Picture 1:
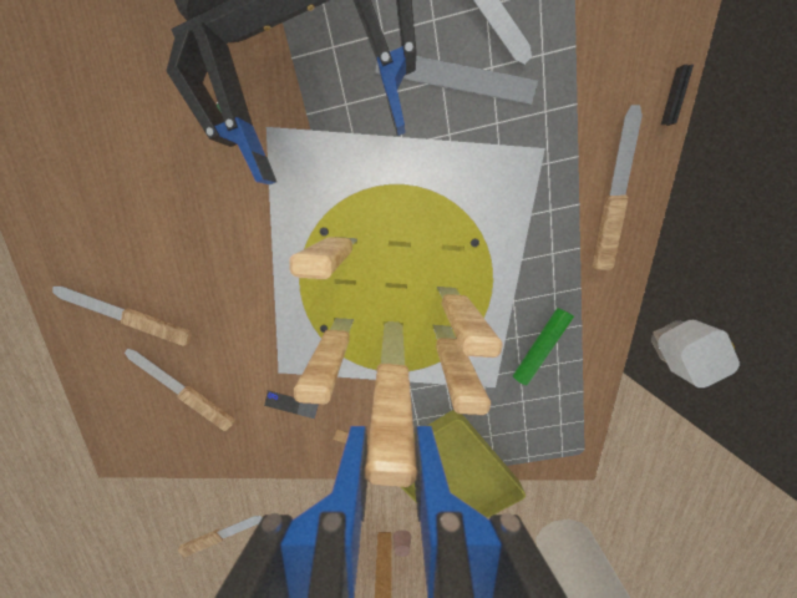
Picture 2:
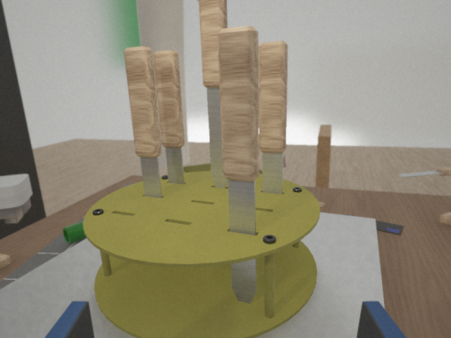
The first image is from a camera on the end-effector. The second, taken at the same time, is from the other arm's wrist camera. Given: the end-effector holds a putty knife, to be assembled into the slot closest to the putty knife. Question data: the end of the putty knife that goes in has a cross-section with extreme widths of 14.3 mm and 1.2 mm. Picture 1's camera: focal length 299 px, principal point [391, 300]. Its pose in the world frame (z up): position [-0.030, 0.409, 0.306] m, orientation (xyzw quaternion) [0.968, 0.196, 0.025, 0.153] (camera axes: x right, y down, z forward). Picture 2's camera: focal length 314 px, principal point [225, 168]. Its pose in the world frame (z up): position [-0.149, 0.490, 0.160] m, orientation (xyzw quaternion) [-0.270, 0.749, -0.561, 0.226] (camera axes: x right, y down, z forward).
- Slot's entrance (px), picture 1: [393, 324]
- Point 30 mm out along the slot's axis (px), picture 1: [393, 340]
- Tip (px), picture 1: [393, 322]
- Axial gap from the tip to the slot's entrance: 0.2 mm
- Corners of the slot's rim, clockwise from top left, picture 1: [383, 321], [403, 322], [403, 326], [382, 325]
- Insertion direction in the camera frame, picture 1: [0.01, -0.31, 0.95]
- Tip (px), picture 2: [220, 187]
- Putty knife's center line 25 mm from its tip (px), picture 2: [219, 155]
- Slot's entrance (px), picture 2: [221, 187]
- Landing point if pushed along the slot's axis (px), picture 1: [393, 322]
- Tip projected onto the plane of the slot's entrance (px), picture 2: [220, 187]
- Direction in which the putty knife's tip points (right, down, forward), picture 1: [0.01, -0.30, 0.95]
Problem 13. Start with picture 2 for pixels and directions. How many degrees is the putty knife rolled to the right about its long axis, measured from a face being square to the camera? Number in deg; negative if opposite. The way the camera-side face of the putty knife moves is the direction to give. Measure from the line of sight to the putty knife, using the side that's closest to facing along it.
-25
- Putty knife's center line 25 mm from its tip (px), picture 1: [393, 334]
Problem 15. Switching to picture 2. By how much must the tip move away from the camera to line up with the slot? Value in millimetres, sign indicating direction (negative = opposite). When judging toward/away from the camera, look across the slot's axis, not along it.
+1.6
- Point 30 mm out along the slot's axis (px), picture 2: [219, 148]
